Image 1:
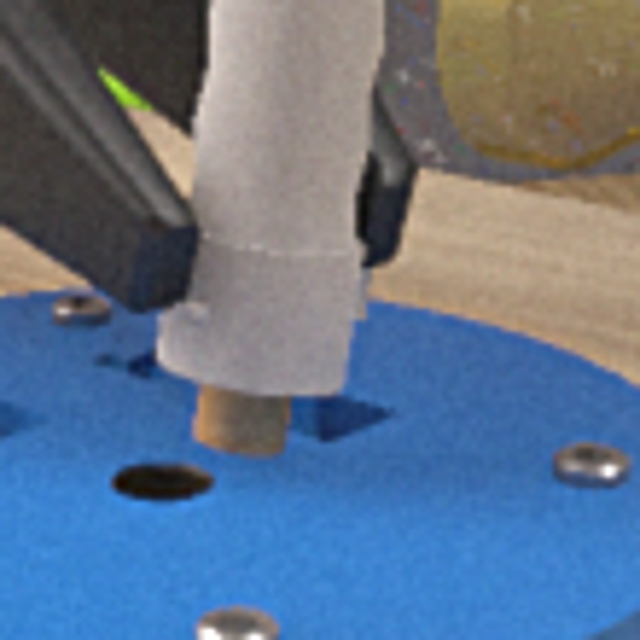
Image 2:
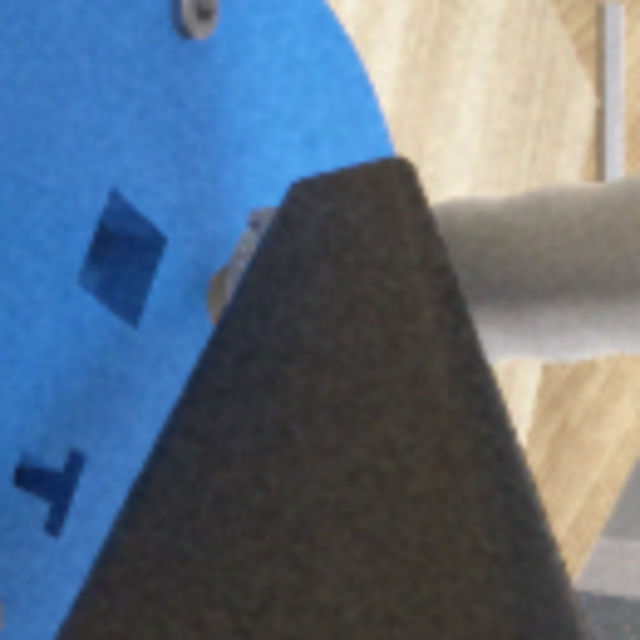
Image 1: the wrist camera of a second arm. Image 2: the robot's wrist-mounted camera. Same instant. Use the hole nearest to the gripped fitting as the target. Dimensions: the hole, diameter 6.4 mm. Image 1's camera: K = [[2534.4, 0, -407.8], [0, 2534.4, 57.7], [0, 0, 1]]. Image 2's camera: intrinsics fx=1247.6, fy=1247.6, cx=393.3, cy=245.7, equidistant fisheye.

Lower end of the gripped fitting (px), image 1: (239, 443)
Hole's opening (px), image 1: (162, 481)
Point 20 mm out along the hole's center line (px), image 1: (150, 201)
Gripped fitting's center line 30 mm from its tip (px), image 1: (298, 10)
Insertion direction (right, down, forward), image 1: [0.09, 0.97, 0.23]
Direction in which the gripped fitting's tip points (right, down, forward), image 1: [-0.09, 0.98, 0.16]
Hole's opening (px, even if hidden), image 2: (237, 355)
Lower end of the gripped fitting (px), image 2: (233, 302)
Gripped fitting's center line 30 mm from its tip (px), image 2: (583, 270)
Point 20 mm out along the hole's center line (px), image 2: (465, 376)
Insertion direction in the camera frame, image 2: [-0.89, -0.03, 0.46]
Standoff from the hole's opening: 0.19 cm
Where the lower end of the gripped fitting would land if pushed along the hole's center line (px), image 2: (213, 301)
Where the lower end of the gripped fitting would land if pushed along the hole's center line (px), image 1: (240, 468)
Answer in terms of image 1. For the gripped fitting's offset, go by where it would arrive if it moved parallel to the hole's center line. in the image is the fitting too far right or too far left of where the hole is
too far right
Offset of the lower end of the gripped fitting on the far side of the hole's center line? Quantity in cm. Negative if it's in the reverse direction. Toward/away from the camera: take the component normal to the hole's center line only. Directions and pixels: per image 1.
0.22
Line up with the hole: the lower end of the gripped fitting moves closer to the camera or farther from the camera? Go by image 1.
Closer
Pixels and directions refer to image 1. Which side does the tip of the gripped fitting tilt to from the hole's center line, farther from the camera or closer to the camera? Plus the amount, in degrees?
Closer, 6°
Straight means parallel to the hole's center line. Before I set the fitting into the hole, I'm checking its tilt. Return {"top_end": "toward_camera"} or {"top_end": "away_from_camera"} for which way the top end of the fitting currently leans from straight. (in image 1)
{"top_end": "away_from_camera"}
